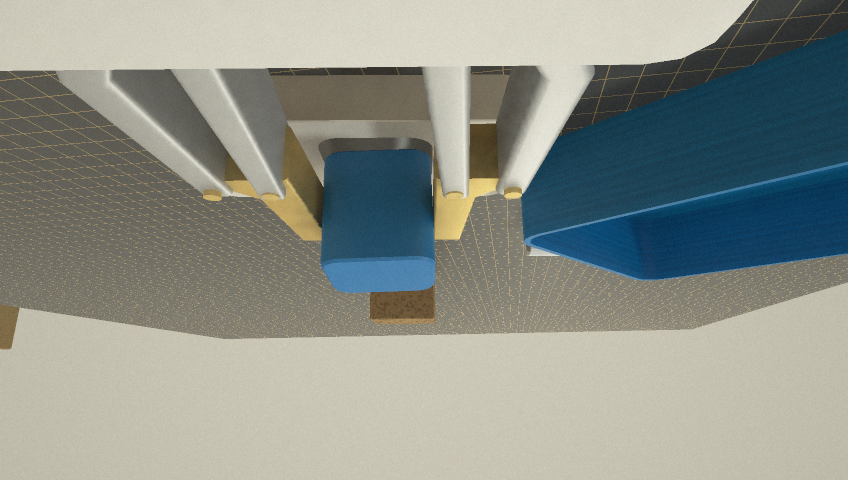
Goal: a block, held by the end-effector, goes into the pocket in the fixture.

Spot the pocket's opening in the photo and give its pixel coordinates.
[378, 162]
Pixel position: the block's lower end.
[380, 174]
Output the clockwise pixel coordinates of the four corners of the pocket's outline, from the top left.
[313, 138], [433, 137], [431, 182], [333, 182]
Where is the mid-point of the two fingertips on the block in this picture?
[381, 219]
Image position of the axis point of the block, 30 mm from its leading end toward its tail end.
[381, 251]
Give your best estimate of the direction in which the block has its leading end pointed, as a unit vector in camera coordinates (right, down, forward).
[-0.04, -0.93, 0.36]
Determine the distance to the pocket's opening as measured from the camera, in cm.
19.1 cm
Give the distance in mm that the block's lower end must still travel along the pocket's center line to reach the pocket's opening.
3.6 mm
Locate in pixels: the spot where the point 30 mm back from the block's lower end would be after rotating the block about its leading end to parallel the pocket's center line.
[379, 253]
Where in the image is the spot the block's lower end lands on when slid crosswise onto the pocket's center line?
[378, 171]
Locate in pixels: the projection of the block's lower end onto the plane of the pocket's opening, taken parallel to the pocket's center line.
[380, 165]
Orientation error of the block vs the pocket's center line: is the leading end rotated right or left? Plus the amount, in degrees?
left, 1°
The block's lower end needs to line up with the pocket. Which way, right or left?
left
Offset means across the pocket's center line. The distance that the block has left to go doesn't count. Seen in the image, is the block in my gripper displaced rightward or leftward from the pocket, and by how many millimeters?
Rightward, 0.9 mm
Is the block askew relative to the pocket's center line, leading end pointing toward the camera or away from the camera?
away
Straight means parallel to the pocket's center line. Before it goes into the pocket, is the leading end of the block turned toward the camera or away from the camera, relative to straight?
away
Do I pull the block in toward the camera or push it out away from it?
Pull it in toward the camera, 3.0 mm.
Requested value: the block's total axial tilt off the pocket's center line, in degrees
6°
